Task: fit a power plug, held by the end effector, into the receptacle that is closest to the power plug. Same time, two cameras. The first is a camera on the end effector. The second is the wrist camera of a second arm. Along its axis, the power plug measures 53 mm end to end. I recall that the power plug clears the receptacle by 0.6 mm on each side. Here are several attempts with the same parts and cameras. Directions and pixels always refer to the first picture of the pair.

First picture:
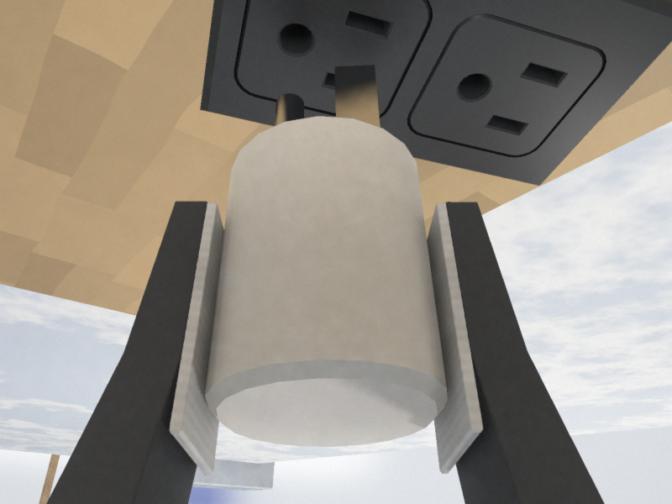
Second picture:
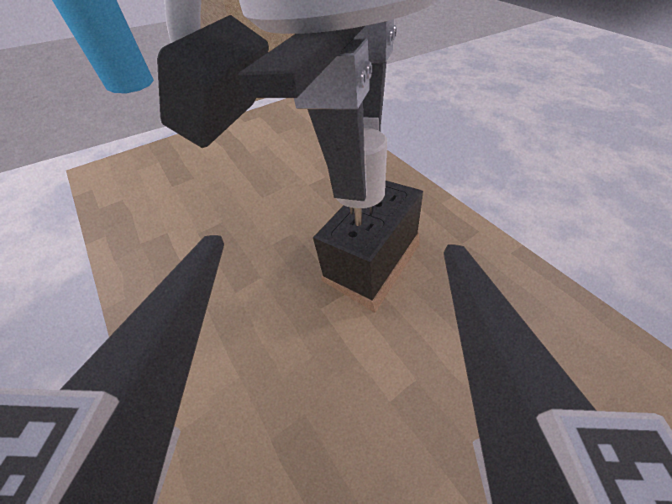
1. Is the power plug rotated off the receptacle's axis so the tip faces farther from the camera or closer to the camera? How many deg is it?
closer, 2 degrees
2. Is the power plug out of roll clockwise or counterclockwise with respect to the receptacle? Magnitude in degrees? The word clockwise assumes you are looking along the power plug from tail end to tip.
counterclockwise, 20 degrees
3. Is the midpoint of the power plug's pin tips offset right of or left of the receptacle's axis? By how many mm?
left, 0.6 mm
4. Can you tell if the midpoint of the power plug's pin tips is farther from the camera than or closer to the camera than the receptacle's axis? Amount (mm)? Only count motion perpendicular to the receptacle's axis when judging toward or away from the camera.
farther, 2.6 mm
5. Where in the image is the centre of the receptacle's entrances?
(328, 49)

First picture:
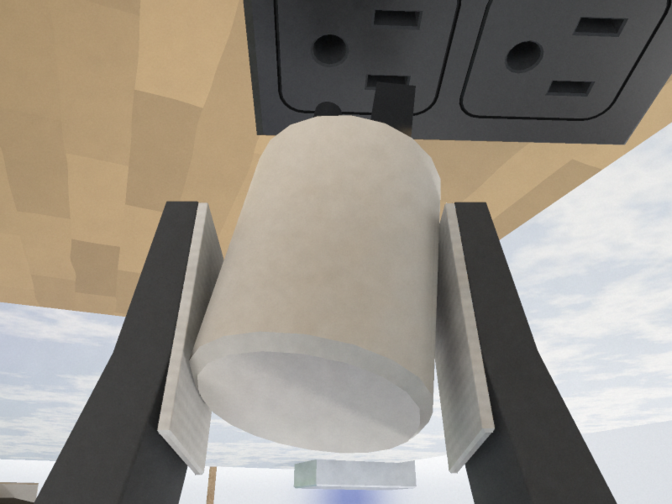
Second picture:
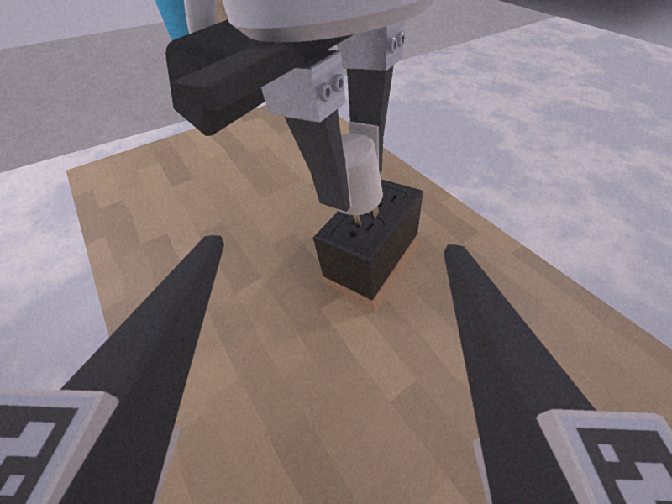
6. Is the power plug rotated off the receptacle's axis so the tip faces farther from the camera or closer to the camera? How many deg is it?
farther, 4 degrees
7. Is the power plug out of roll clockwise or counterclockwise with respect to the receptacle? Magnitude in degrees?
counterclockwise, 2 degrees
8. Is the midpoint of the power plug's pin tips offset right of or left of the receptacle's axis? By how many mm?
left, 0.7 mm
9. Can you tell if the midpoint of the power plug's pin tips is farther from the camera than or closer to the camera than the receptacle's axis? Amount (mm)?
farther, 5.0 mm
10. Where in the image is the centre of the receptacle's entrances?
(362, 52)

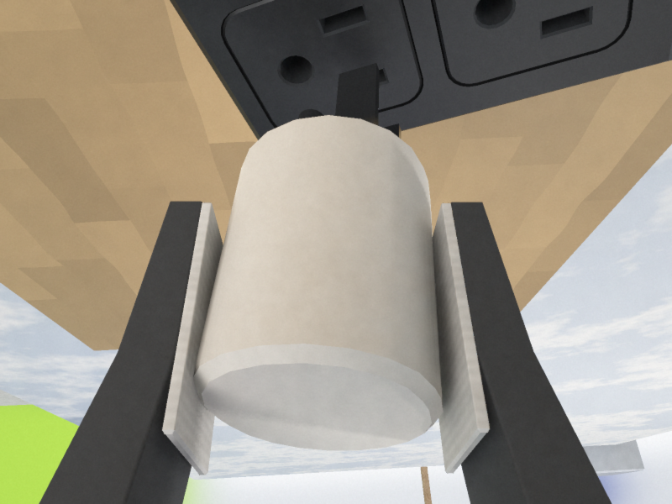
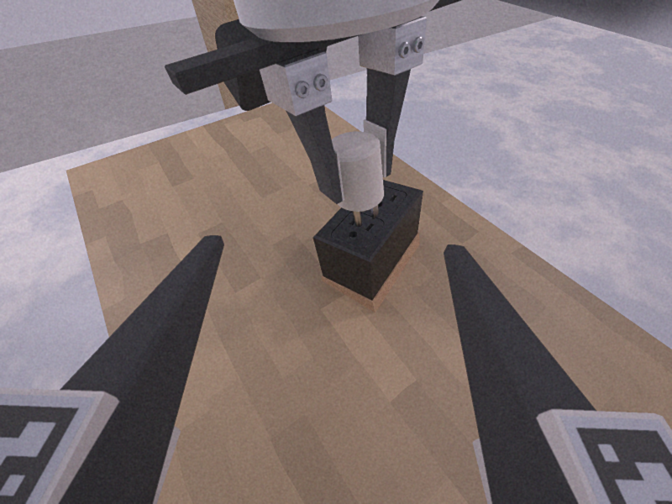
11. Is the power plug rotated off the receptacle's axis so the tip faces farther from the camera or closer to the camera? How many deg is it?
farther, 2 degrees
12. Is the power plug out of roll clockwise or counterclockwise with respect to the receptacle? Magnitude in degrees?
counterclockwise, 2 degrees
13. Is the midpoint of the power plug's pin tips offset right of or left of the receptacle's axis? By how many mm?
right, 2.7 mm
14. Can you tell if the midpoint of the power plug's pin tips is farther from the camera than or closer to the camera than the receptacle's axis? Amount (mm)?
farther, 3.2 mm
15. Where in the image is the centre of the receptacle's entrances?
(326, 61)

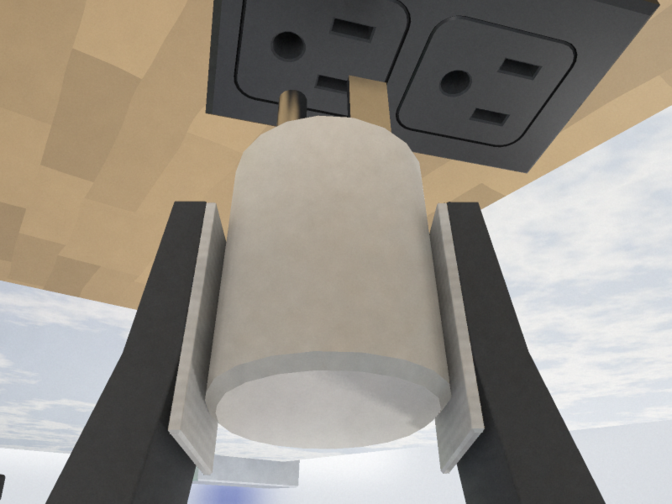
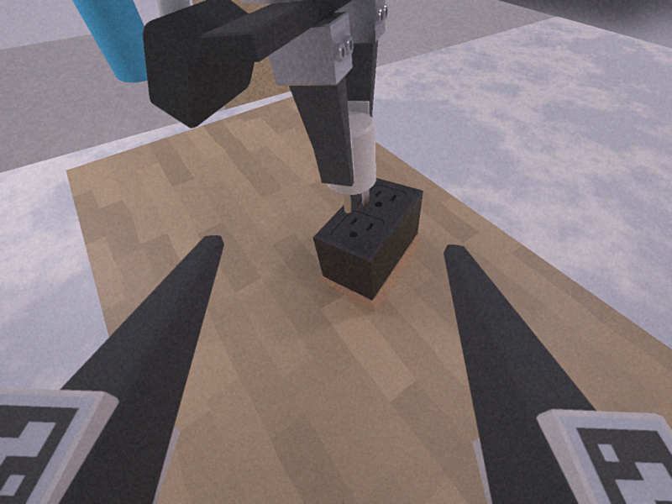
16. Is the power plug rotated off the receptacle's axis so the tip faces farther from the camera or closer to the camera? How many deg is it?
0 degrees
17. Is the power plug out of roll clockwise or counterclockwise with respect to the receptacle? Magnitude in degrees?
counterclockwise, 1 degree
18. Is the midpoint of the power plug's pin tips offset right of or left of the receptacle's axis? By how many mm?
right, 1.7 mm
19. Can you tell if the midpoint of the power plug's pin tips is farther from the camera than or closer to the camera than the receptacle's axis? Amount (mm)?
closer, 2.4 mm
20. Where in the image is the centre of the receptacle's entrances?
(318, 53)

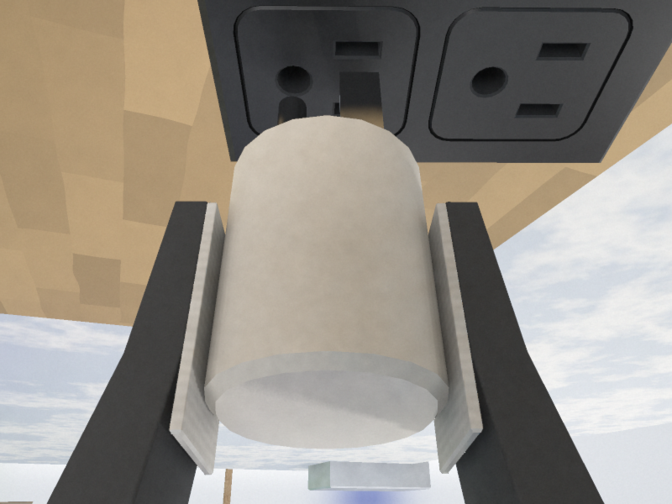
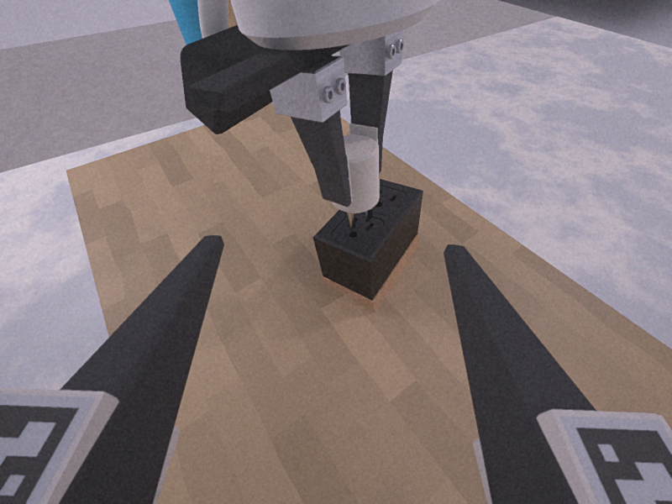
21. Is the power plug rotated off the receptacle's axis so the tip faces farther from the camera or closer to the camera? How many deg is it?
0 degrees
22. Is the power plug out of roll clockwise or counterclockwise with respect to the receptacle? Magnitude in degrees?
0 degrees
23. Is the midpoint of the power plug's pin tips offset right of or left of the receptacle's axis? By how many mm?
0.0 mm
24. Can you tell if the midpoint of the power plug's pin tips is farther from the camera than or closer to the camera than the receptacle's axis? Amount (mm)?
0.0 mm
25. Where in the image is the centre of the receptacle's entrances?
(327, 81)
